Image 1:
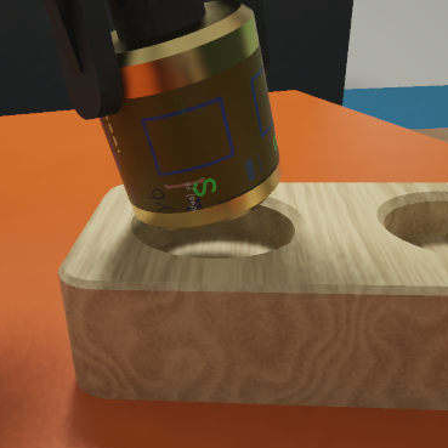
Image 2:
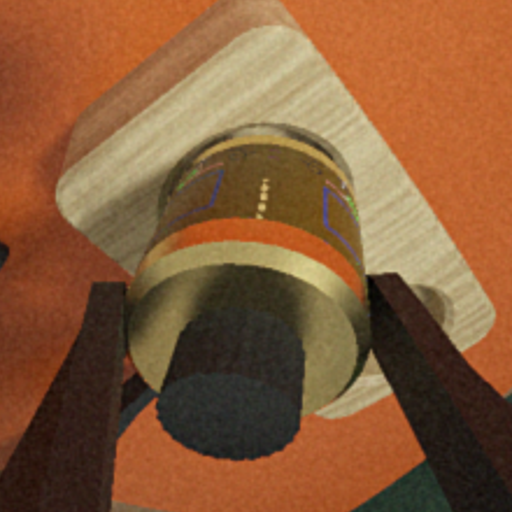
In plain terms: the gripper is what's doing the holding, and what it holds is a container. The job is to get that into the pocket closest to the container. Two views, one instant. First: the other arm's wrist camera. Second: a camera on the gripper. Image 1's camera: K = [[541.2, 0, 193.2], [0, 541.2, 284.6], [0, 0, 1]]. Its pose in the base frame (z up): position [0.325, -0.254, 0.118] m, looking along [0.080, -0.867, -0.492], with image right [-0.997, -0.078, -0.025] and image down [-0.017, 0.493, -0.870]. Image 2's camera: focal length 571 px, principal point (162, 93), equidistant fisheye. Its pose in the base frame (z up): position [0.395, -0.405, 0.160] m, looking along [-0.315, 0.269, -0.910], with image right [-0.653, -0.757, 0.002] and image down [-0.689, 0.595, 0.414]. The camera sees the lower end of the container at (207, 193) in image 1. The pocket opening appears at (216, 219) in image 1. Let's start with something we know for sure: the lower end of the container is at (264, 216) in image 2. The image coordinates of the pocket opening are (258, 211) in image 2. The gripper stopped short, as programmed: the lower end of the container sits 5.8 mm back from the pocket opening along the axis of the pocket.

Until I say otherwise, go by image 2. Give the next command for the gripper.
Tilt the container's rear end 12° right and 9° away from the camera, pivoting on its leading end. Move the container 1.0 mm left and 2.9 mm away from the camera. Then slide it straight in.
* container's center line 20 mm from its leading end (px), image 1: (185, 113)
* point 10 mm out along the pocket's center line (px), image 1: (216, 179)
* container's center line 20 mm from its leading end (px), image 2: (254, 279)
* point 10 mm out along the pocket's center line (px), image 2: (265, 242)
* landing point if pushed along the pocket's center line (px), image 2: (260, 199)
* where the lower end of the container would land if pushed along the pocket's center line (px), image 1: (208, 216)
